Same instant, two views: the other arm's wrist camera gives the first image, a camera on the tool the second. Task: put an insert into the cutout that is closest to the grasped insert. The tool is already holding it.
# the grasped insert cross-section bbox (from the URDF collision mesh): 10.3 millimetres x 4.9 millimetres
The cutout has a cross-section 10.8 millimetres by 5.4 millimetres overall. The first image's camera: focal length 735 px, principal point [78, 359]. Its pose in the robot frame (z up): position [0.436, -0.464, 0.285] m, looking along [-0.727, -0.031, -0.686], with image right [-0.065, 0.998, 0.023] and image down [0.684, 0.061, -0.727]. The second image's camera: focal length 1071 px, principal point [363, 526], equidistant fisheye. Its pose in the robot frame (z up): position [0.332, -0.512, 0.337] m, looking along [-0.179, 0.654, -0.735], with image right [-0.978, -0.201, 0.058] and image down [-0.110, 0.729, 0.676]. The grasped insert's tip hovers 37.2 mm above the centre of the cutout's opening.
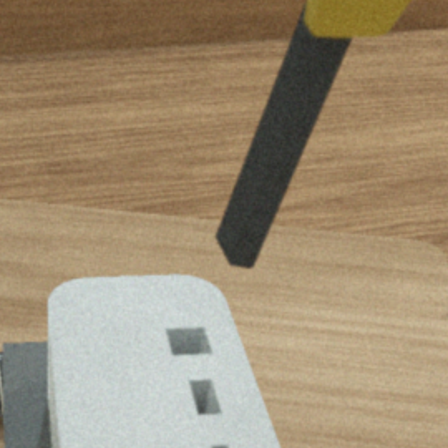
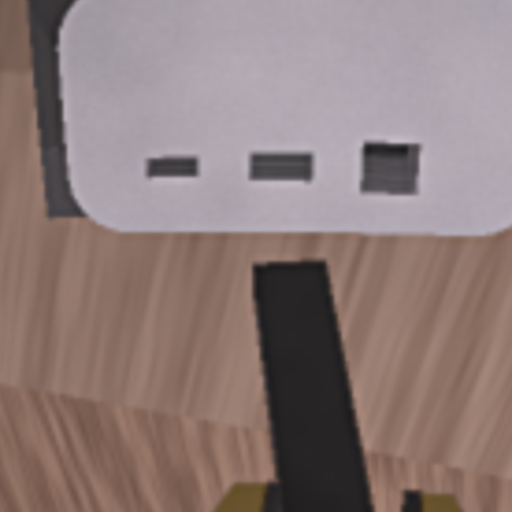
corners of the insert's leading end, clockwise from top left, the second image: [256, 263], [320, 260], [319, 278], [256, 282]
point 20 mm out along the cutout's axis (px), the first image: [218, 328]
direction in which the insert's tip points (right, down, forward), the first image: [-0.23, 0.79, 0.57]
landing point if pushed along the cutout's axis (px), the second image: [288, 167]
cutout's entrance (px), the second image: [281, 166]
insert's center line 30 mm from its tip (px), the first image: [296, 97]

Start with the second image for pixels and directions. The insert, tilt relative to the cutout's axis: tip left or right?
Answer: left

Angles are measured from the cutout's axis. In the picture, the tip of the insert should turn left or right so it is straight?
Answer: right
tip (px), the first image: [232, 255]
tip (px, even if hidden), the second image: [288, 271]

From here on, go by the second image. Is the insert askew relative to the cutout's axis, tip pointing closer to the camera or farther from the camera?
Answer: closer

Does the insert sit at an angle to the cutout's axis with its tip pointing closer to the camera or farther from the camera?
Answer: closer
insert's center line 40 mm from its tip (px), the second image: [324, 498]
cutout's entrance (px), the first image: [204, 396]
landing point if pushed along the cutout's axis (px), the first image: [204, 392]
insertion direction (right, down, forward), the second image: [-0.06, -0.68, 0.73]

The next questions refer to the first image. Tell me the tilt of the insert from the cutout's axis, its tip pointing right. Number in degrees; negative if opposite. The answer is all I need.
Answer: -10

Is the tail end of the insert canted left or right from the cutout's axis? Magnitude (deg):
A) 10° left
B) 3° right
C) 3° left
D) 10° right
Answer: D
